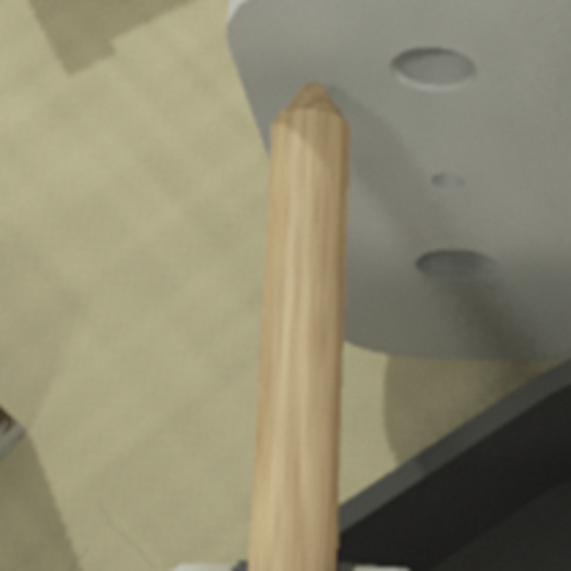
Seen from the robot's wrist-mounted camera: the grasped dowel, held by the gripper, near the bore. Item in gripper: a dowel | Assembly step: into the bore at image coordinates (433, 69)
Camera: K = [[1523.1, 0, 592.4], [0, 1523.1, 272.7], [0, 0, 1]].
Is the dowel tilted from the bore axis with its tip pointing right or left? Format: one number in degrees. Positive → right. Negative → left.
-3
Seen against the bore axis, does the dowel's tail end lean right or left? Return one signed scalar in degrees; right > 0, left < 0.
3
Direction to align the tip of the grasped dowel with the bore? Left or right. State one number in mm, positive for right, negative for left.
10.4
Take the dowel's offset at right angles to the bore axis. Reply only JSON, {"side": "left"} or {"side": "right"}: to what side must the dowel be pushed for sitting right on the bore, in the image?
{"side": "right"}
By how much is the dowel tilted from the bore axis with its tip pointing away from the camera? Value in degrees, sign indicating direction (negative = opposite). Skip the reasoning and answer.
-1
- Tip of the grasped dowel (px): [313, 86]
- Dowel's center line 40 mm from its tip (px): [293, 536]
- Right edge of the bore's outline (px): [473, 73]
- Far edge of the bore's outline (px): [431, 88]
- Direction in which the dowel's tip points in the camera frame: [-0.03, -0.93, 0.36]
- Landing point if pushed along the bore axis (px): [315, 65]
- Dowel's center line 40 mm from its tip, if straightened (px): [269, 534]
